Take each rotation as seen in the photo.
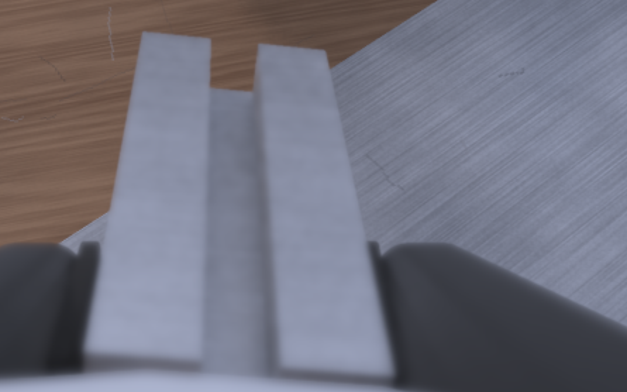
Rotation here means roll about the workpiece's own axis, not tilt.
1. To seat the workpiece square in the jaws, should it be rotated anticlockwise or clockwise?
anticlockwise
